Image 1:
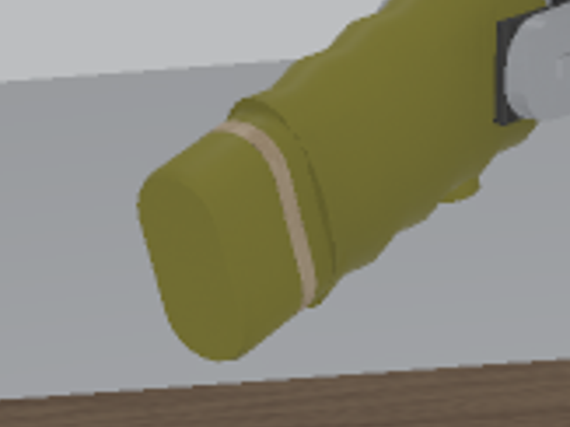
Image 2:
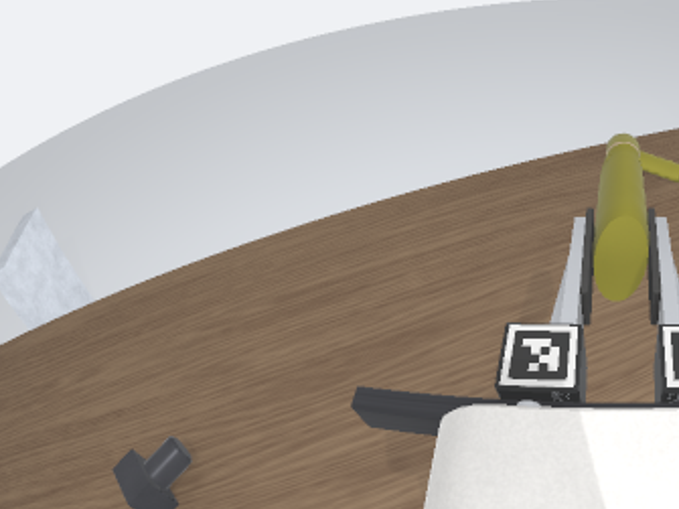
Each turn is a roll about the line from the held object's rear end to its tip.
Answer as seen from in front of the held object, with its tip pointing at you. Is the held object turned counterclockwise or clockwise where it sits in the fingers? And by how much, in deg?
counterclockwise, 7°

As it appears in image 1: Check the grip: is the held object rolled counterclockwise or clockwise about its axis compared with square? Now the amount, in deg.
counterclockwise, 7°

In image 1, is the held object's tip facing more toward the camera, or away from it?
toward

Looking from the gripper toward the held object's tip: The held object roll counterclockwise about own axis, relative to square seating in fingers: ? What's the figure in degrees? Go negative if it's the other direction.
-7

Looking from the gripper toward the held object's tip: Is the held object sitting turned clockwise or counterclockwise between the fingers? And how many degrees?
clockwise, 7°
